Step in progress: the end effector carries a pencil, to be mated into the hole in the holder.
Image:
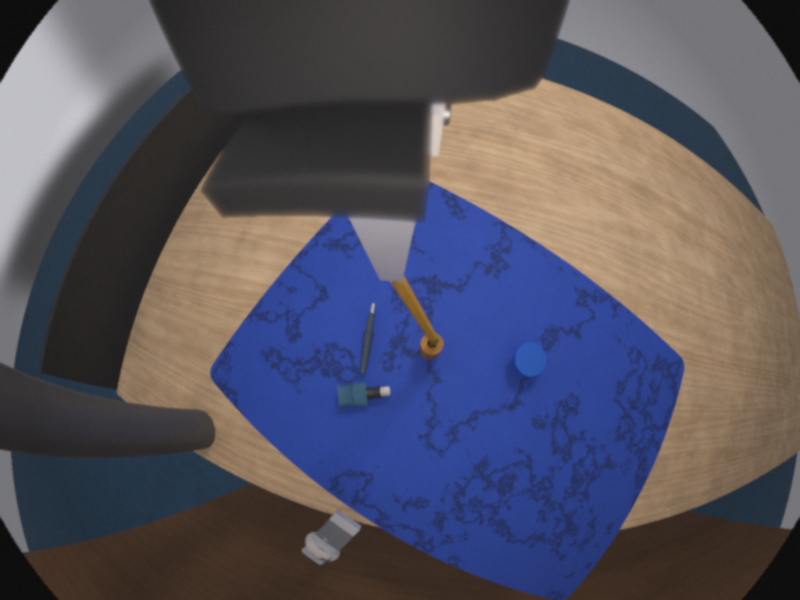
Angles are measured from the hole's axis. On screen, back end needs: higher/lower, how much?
Lower, 8°

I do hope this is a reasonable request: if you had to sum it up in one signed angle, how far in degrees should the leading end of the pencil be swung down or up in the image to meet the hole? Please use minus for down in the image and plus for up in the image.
+8°

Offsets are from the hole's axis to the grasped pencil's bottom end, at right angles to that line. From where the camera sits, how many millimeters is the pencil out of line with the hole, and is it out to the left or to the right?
1.9 mm, to the right

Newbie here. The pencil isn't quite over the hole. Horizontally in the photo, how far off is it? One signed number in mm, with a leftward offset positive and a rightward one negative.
-1.9 mm

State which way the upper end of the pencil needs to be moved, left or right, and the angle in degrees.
Right, 16 degrees

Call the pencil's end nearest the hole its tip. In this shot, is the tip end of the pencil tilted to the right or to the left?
It's tilted to the right.
